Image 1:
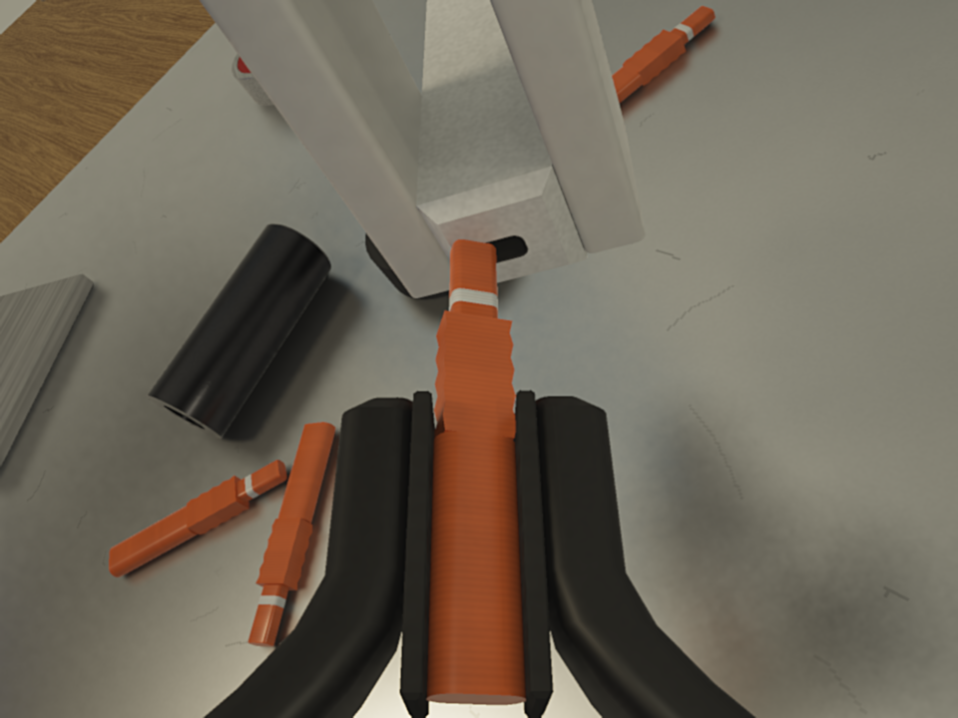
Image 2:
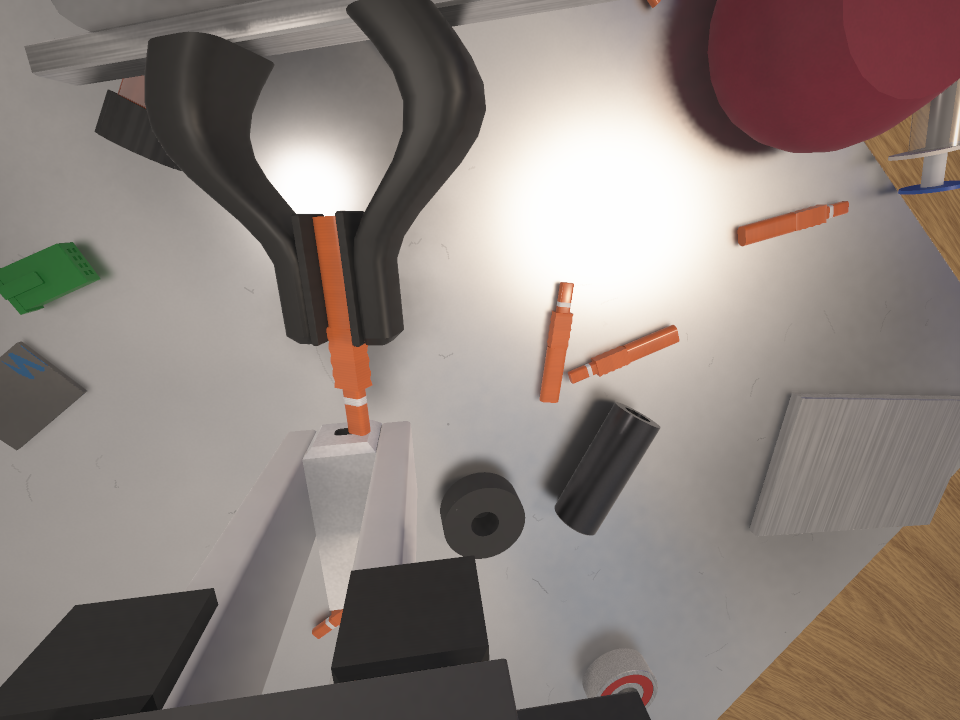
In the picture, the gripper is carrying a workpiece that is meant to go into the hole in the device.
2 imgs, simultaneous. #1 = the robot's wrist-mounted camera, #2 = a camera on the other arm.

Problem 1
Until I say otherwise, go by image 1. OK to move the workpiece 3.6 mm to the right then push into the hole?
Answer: Not yet. Twist the workpiece 35° anticlockwise, as seen from its tail end. Then make that move, and push it straight in.

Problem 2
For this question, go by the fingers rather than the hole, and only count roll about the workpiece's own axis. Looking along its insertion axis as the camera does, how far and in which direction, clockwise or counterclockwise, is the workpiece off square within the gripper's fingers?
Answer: It's 14° clockwise off square in the fingers.

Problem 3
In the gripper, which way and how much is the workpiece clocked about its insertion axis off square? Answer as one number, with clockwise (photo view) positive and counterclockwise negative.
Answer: 14°
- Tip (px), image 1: [473, 250]
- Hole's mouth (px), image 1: [502, 250]
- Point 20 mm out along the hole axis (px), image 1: [507, 388]
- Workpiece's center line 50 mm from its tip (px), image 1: [476, 690]
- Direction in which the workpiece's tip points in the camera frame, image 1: [-0.01, -0.82, 0.57]
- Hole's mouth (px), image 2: [347, 431]
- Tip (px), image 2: [359, 432]
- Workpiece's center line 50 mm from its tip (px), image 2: [330, 219]
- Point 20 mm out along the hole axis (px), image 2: [335, 354]
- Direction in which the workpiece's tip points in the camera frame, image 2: [0.05, 0.95, 0.29]
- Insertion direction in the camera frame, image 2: [0.05, 0.95, 0.29]
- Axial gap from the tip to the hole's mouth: 0.2 mm
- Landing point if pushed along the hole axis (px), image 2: [359, 432]
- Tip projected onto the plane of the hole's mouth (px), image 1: [473, 249]
